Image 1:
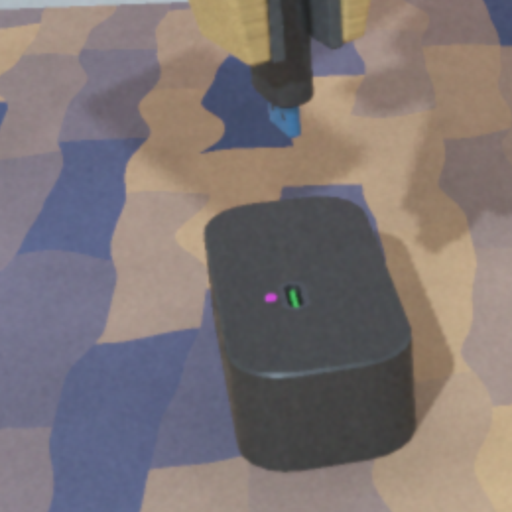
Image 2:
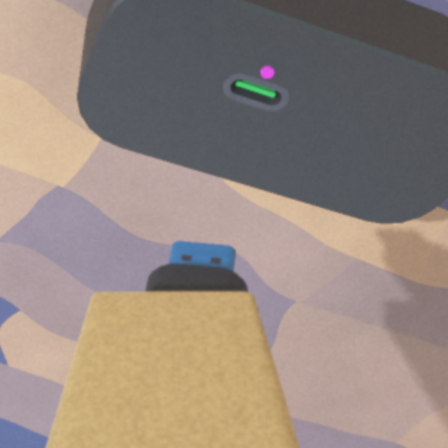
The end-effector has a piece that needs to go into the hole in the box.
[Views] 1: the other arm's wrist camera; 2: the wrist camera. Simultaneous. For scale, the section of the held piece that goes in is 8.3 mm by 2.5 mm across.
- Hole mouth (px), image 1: x=294, y=295
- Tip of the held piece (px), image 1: x=285, y=126
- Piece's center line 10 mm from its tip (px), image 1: x=281, y=75
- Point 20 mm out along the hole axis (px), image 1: x=285, y=200
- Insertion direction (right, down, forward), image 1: [0.00, 0.87, 0.49]
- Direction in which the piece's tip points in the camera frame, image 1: [-0.04, 0.80, 0.60]
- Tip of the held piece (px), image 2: x=203, y=248
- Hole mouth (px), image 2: x=256, y=92
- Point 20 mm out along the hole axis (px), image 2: x=265, y=173
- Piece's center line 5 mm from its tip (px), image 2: x=199, y=275
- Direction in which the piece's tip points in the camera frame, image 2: [0.13, -0.63, 0.77]
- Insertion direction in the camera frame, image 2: [0.00, -0.67, 0.74]
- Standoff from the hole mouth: 0.0388 m
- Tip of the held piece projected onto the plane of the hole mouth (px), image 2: x=197, y=74
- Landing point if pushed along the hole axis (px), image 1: x=302, y=322
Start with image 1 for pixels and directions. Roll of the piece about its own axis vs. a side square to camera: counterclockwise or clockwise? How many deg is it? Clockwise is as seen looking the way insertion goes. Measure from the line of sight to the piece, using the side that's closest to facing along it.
27° counterclockwise
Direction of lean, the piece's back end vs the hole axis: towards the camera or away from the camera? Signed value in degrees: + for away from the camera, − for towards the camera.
-8
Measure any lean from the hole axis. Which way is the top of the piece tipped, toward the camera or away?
toward
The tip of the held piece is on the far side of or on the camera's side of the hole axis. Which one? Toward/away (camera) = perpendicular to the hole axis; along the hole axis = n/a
Camera's side
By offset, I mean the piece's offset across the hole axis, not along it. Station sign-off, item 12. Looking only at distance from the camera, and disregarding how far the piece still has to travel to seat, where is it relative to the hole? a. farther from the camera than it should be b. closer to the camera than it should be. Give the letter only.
b
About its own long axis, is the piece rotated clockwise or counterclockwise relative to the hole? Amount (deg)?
21° counterclockwise
